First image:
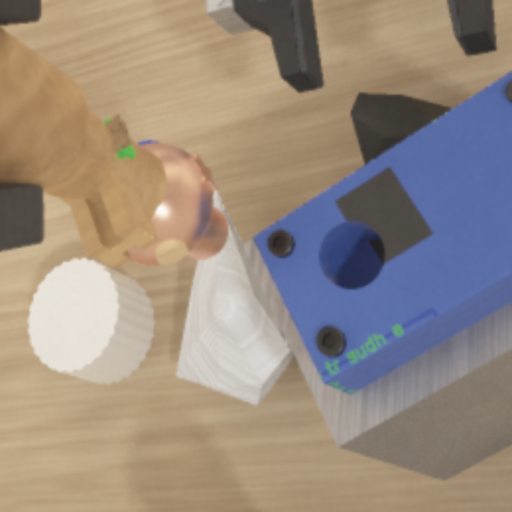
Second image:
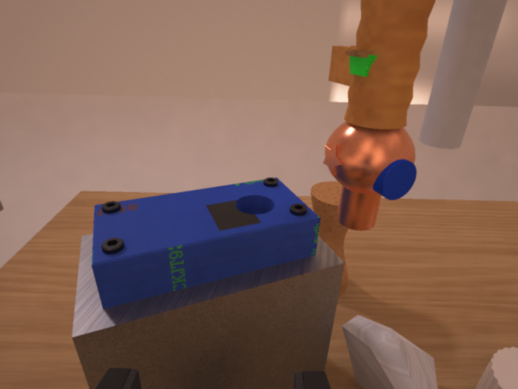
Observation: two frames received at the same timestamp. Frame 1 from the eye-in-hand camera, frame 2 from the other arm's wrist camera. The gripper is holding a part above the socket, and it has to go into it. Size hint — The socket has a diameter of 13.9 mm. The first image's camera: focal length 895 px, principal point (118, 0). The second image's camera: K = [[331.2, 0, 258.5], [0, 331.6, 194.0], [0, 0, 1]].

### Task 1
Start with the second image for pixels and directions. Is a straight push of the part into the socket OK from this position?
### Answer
No. Move the part 34.2 mm to the left and 4.1 mm further from the camera. Then push it straight in.
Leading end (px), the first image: (205, 233)
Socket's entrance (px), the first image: (351, 254)
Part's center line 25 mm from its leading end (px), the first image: (149, 200)
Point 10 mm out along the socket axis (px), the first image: (333, 241)
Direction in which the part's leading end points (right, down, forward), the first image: [0.53, 0.46, 0.71]
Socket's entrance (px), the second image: (255, 204)
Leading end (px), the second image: (355, 220)
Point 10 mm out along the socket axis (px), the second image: (255, 178)
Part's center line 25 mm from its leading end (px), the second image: (369, 147)
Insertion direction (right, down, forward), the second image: [-0.03, 0.89, 0.46]
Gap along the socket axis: 0.2 mm
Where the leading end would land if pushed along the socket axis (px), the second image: (355, 221)
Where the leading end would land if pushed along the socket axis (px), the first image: (205, 233)
